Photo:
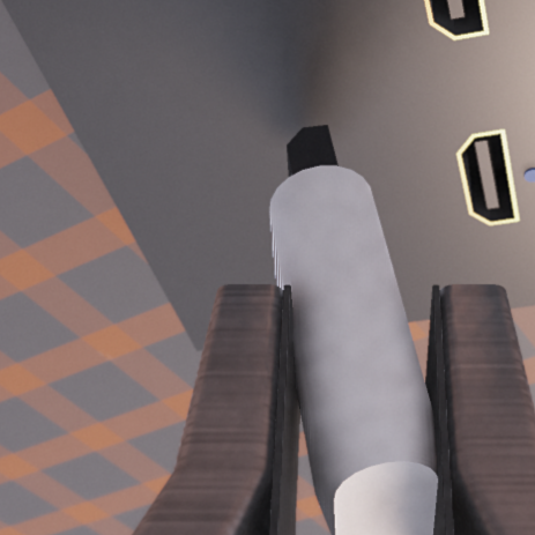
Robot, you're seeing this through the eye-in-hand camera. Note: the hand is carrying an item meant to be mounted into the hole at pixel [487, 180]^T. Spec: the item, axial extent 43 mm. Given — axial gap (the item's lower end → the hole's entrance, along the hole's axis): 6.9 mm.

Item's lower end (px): (308, 175)
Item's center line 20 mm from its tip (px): (339, 310)
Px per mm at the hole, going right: 8.5
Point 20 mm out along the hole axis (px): (501, 312)
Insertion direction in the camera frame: [0.00, -0.77, 0.64]
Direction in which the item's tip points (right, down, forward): [-0.18, -0.73, 0.66]
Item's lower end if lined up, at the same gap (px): (492, 223)
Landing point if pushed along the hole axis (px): (310, 132)

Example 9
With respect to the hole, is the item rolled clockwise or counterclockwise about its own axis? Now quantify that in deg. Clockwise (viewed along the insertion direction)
12° clockwise

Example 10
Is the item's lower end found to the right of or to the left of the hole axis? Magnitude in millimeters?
20.2 mm left

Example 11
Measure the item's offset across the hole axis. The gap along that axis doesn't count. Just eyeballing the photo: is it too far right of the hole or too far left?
It's too far left.

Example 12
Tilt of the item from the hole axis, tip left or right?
Left

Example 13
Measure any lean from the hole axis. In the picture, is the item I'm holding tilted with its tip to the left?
Yes

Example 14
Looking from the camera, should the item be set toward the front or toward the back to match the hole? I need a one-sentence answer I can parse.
It should be set toward the back.

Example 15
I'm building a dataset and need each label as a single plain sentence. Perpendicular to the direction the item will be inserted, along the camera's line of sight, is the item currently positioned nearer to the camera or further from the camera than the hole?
It is positioned nearer to the camera.

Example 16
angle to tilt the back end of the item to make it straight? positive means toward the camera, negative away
-2°
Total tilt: 11°
